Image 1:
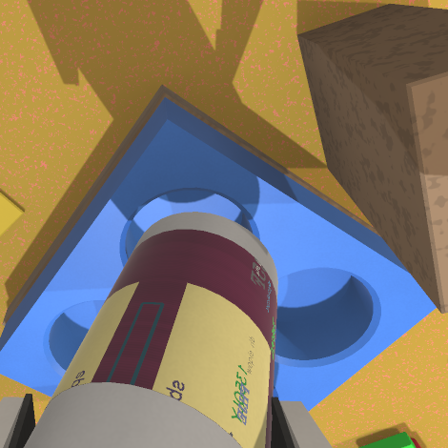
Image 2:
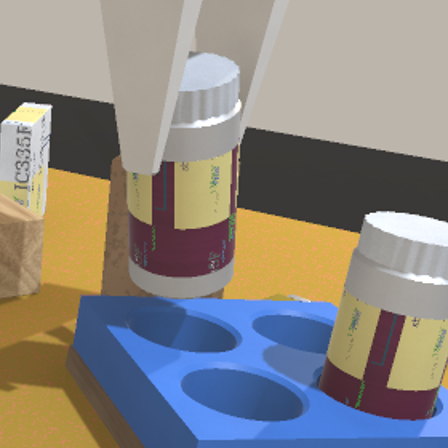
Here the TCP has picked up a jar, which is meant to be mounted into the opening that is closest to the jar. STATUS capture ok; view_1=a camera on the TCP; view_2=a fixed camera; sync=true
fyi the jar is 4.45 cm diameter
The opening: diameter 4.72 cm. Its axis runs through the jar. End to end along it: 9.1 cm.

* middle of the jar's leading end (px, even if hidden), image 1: (203, 271)
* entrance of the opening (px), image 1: (189, 249)
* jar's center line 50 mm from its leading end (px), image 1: (163, 410)
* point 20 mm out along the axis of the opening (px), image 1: (194, 286)
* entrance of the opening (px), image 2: (183, 328)
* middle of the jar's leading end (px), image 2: (181, 274)
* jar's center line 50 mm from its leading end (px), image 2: (182, 168)
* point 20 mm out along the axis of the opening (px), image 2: (191, 285)
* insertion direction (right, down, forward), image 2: [-0.13, 0.92, 0.37]
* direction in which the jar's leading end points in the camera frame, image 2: [0.06, 0.83, 0.55]
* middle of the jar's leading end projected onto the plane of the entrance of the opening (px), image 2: (171, 321)
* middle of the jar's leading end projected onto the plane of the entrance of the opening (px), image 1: (196, 232)
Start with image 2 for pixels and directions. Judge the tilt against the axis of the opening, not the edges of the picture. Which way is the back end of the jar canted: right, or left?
It's canted left.
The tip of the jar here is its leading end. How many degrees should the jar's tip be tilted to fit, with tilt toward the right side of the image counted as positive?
-9°
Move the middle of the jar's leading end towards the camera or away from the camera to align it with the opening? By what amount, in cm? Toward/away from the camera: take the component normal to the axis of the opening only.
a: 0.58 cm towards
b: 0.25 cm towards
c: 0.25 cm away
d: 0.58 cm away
a
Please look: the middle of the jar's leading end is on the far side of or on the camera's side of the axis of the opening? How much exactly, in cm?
far side, 0.58 cm
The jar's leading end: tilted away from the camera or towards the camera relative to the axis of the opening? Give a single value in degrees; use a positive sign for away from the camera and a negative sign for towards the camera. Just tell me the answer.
14
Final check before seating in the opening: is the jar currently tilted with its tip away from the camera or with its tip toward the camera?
It is tilted with its tip 14° away from the camera.
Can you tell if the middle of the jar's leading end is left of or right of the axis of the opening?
left
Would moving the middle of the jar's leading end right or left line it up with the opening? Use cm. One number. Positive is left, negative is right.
-0.54
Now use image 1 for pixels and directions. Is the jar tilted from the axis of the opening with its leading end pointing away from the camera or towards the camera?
away
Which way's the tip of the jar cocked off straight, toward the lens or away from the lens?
Away
